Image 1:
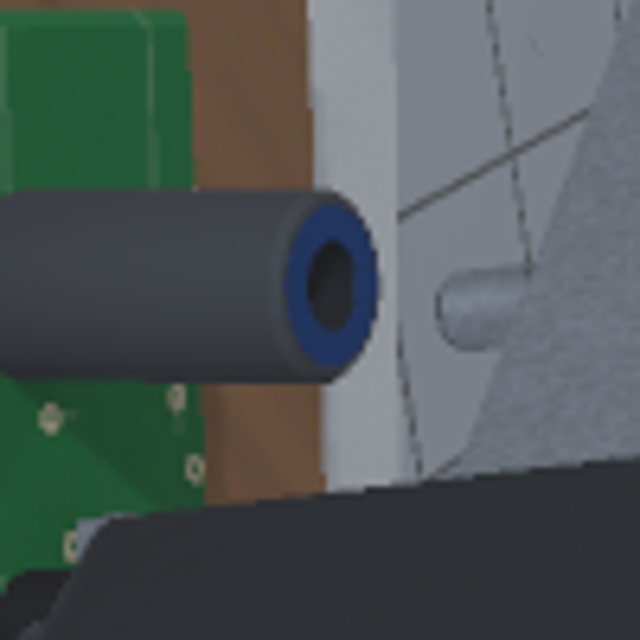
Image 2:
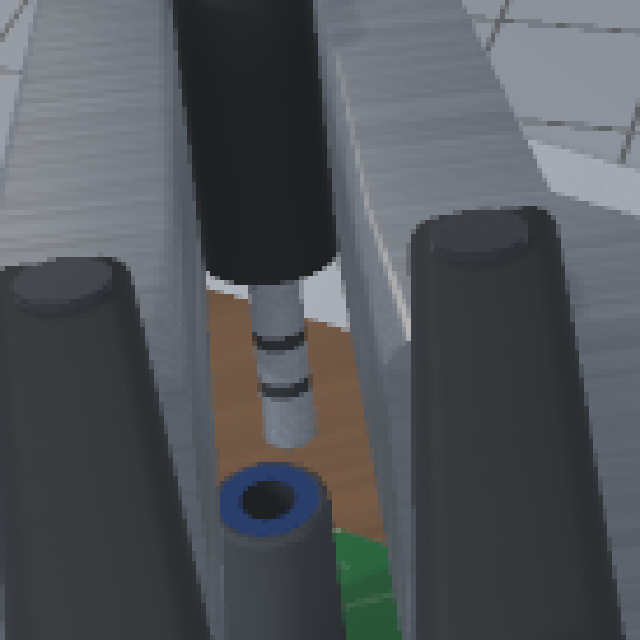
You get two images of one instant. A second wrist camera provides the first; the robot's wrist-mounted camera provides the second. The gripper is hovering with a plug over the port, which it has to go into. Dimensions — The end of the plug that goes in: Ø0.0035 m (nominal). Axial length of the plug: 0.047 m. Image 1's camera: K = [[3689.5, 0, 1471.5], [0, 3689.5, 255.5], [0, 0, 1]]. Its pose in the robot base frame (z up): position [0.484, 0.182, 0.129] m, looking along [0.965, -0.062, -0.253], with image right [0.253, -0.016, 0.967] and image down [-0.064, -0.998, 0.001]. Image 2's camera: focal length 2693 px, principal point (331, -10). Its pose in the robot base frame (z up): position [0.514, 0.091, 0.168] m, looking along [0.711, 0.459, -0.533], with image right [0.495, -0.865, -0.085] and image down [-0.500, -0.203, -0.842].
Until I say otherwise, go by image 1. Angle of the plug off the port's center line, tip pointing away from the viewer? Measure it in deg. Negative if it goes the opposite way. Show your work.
If it were straight, the plug would be seen about 60° from end-on
It's seen about 69° from end-on
Its back end leans 69 - 60 = 9° away from the viewer, so its tip points toward the viewer
So: -9
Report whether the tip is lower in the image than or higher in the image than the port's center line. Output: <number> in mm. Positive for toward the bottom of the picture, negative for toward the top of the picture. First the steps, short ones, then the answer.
Tip at (446, 314), port at (331, 286)
Gap along the axis ≈ 4.4 mm
Pushed straight in, it lands at (355, 313)
Its miss has a component of 27.5 px toward the bottom of the picture
Scale that way ≈ 23.21 px/mm
Offset = 27.5 / 23.21 = 1.2 mm
So: 1.2
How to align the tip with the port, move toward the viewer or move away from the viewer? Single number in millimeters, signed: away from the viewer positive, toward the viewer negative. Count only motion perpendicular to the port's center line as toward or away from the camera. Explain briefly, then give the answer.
Image 1: tip at (446, 314), port at (331, 286)
Image 2: tip at (291, 440), port at (268, 500)
Let g be the gap along the axis, d the offset away from image 1's camera, and s the offset downward in image 1
s ≈ 1.2 mm
In image 1 it looks 4.7 mm out along the axis: 0.85 g + 0.53 d = 4.7
In image 2 it looks 2.1 mm across the axis (right is positive): 0.65 d + 0.76 s = 2.1
Solving: g = 4.4 mm, d = 1.8 mm
So: -1.8
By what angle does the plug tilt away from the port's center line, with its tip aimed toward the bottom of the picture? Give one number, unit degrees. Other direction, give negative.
7
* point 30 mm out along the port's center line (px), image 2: (220, 141)
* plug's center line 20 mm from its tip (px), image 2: (261, 171)
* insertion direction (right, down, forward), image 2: [0.09, 0.84, 0.53]
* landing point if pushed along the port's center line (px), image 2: (297, 489)
